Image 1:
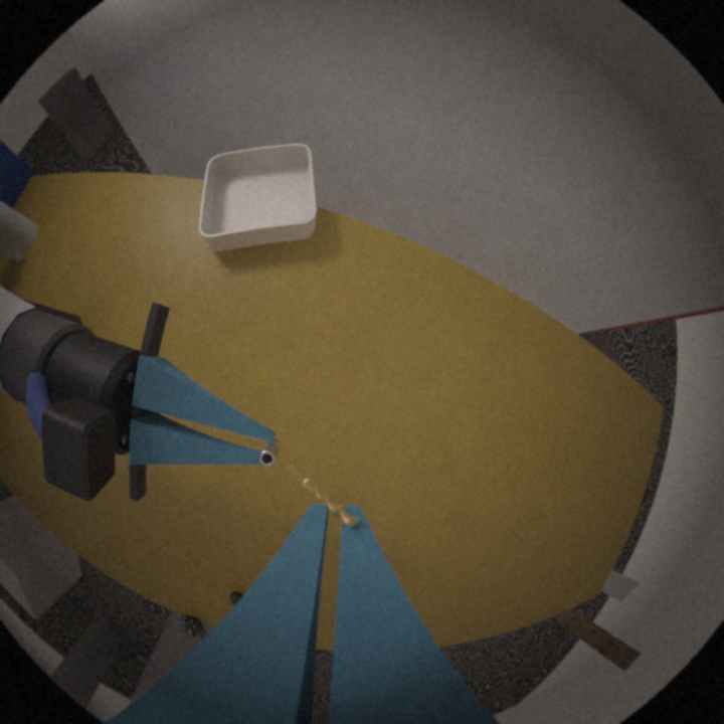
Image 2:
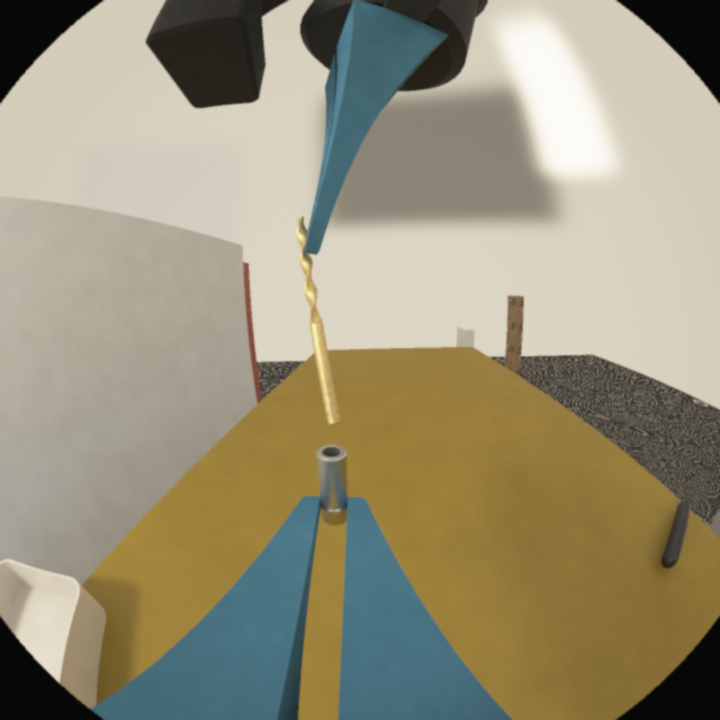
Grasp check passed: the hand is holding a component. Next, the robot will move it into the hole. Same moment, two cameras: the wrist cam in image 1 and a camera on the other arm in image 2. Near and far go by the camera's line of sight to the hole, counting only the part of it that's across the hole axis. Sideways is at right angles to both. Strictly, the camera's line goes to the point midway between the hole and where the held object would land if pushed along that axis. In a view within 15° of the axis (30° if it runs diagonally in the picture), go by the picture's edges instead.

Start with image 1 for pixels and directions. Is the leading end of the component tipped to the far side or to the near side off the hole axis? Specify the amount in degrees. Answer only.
far side, 14°
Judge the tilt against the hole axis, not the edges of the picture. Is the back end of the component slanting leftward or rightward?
It slants rightward.
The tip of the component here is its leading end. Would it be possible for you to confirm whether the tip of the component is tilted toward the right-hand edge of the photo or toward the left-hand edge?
It is tilted toward the left-hand edge.
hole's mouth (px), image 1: [266, 459]
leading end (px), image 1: [289, 466]
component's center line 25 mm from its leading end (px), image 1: [305, 481]
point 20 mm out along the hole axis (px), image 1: [258, 475]
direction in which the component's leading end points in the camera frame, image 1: [-0.47, 0.13, 0.87]
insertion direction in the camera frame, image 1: [-0.17, 0.01, 0.99]
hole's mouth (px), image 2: [331, 451]
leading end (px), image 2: [334, 423]
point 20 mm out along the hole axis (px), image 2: [328, 373]
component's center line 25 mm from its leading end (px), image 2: [318, 335]
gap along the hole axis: 2 mm
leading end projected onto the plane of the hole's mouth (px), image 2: [334, 431]
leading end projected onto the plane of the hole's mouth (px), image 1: [289, 464]
